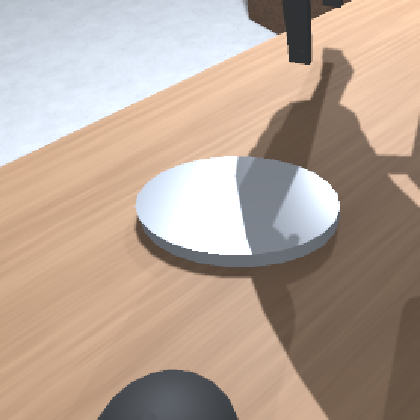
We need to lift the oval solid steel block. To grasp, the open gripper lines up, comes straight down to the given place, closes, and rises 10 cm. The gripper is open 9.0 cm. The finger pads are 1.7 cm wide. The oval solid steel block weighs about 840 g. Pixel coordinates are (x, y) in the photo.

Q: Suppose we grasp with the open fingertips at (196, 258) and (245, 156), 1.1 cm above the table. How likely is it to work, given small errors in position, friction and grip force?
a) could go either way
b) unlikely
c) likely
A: a
